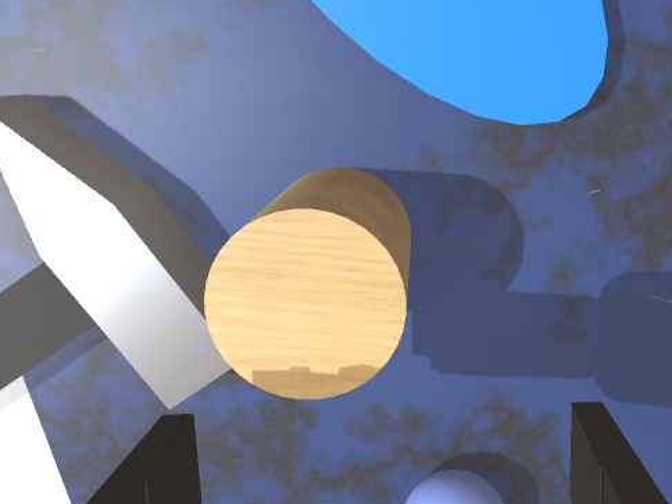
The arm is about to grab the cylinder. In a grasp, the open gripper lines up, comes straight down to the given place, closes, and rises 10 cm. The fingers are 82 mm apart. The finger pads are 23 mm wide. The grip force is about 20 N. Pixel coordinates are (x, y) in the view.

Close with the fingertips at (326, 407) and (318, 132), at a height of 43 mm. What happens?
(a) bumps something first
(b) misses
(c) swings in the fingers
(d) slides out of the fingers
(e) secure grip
e
